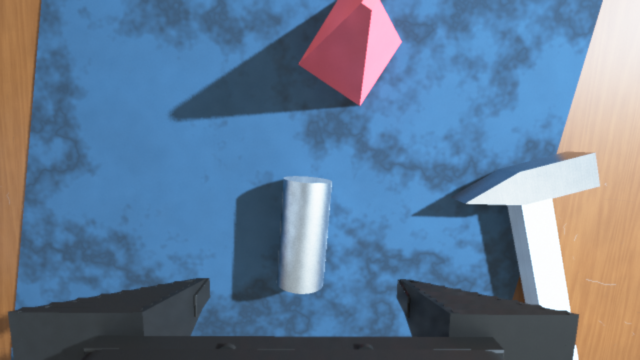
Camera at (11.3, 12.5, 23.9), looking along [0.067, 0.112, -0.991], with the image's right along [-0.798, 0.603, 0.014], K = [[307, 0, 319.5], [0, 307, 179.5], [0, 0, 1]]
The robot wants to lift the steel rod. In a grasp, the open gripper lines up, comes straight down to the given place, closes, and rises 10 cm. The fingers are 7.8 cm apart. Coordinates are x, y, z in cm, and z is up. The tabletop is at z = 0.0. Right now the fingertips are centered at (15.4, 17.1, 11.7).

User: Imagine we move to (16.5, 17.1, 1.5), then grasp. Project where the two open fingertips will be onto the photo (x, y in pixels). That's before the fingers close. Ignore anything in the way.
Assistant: (244, 230) and (348, 231)

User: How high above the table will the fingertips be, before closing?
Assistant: 1.5 cm

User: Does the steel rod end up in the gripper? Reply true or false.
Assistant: true
